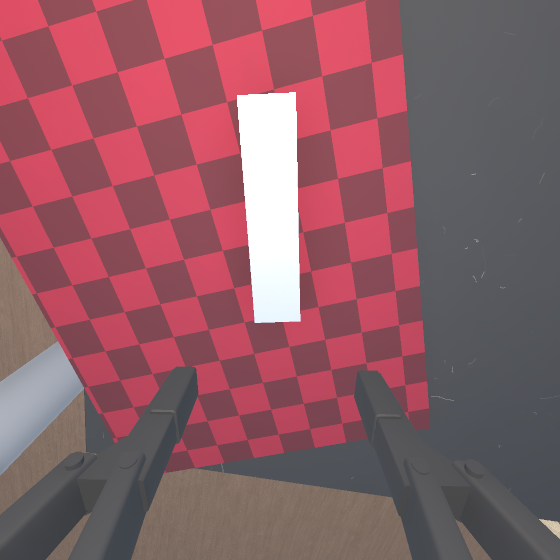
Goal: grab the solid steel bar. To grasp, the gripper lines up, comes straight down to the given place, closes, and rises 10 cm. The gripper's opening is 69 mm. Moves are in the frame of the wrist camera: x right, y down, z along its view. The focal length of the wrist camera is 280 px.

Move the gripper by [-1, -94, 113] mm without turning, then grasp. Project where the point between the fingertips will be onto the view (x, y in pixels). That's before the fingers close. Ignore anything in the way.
[277, 221]

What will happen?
It's held firmly, and lifts cleanly.
